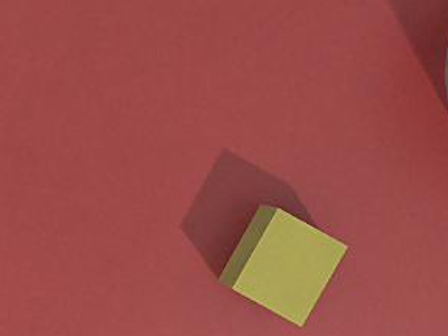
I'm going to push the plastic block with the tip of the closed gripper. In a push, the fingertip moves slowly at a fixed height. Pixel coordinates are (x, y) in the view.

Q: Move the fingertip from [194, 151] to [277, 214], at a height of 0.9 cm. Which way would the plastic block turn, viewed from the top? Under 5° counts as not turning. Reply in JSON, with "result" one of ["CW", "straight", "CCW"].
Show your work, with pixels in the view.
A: In the view, it goes mostly right.
The center of mass is at [280, 263].
The push's line passes above the center of mass.
Pushing right, above the center of mass, turns it clockwise.
Answer: {"result": "CW"}
